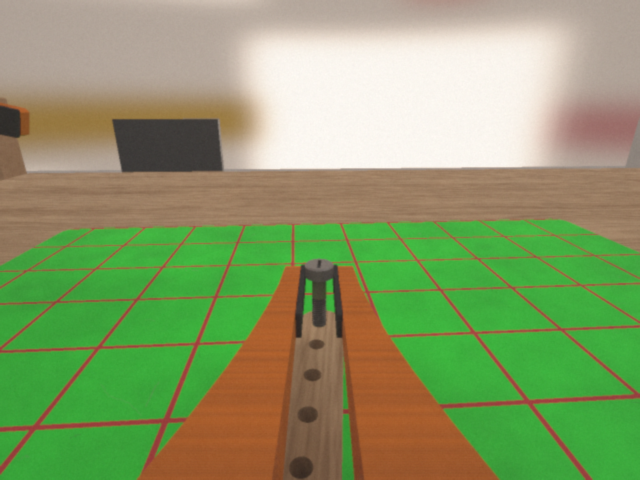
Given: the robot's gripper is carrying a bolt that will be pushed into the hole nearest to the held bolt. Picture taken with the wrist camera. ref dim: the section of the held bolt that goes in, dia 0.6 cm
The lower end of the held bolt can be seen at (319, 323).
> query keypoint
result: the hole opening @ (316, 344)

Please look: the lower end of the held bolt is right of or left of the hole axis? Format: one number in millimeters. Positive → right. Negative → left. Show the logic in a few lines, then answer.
Tip at (319, 323), hole at (316, 344)
Gap along the axis ≈ 10.3 mm
Pushed straight in, it lands at (319, 344)
Its miss has a component of 2.8 px right
Scale that way ≈ 2.32 px/mm
Offset = 2.8 / 2.32 = 1.2 mm
So: +1.2
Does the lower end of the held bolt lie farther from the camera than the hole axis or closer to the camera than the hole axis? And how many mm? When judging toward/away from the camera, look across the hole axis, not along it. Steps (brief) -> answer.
Tip at (319, 323), hole at (316, 344)
Gap along the axis ≈ 10.3 mm
Pushed straight in, it lands at (319, 344)
Its miss has a component of 0.2 px closer to the camera
Scale that way ≈ 1.43 px/mm
Offset = 0.2 / 1.43 = 0.1 mm
So: Closer, 0.1 mm
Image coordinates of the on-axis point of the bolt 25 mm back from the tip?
(319, 269)
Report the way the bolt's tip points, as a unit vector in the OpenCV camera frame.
[0.00, 0.94, 0.35]
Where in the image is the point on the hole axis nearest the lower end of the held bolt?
(316, 323)
